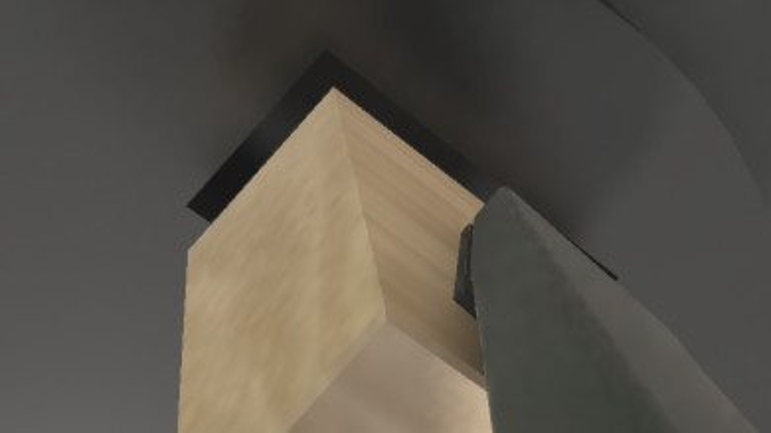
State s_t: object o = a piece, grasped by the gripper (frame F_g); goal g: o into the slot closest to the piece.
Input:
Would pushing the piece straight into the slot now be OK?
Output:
Yes. It's lined up and straight, so guide it straight in.
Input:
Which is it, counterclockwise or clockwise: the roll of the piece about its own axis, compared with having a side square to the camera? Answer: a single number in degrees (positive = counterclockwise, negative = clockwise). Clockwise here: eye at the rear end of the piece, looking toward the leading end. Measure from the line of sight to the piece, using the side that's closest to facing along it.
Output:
33
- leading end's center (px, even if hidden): (425, 286)
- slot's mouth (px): (412, 243)
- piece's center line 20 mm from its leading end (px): (457, 392)
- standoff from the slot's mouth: 10.0 mm
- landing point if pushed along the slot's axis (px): (412, 244)
